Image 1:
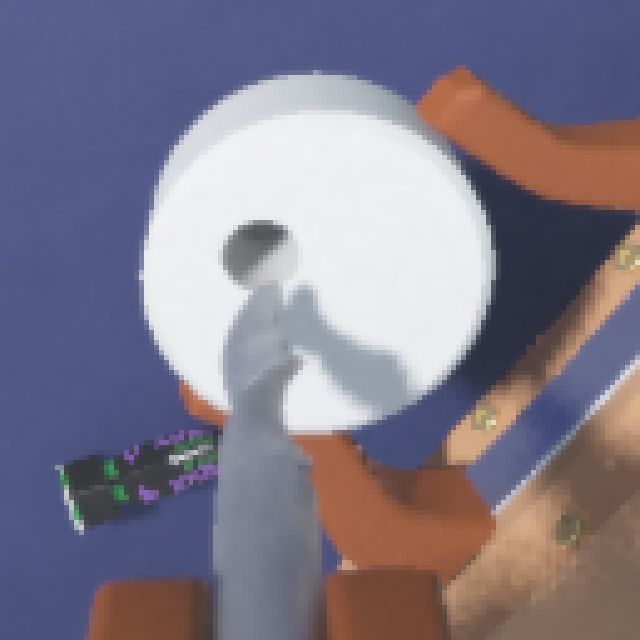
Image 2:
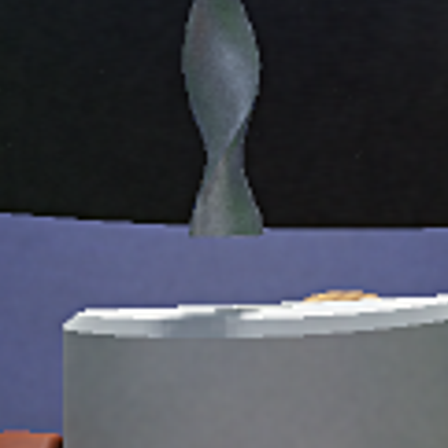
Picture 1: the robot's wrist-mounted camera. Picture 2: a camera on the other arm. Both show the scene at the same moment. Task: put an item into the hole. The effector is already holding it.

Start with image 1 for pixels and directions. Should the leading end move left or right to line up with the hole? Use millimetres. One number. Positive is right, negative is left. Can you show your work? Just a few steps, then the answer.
Leading end at (261, 313), hole at (260, 256)
Gap along the axis ≈ 7.7 mm
Pushed straight in, it lands at (260, 286)
Its miss has a component of 1.9 px left
Scale that way ≈ 9.03 px/mm
Offset = 1.9 / 9.03 = 0.2 mm
=> +0.2

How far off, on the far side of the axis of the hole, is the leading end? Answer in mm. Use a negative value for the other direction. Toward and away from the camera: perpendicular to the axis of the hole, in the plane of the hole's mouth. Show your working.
Image 1: leading end at (261, 313), hole at (260, 256)
Image 2: leading end at (227, 236), hole at (257, 308)
Let g be the gap along the axis, d the offset away from image 1's camera, and s the offset to the right in image 1
s ≈ -0.2 mm
In image 1 it looks 6.2 mm out along the axis: 0.36 g + 0.93 d = 6.2
In image 2 it looks 7.6 mm out along the axis: 1.0 g - 0.02 d - 0.03 s = 7.6
Solving: g = 7.7 mm, d = 3.7 mm
=> +3.7
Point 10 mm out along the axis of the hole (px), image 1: (262, 290)
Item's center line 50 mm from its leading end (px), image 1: (267, 576)
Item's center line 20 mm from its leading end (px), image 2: (221, 50)
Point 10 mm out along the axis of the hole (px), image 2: (255, 215)
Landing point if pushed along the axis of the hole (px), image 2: (228, 309)

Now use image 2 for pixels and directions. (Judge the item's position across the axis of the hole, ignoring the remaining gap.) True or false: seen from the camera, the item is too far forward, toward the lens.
True

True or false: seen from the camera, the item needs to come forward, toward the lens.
False
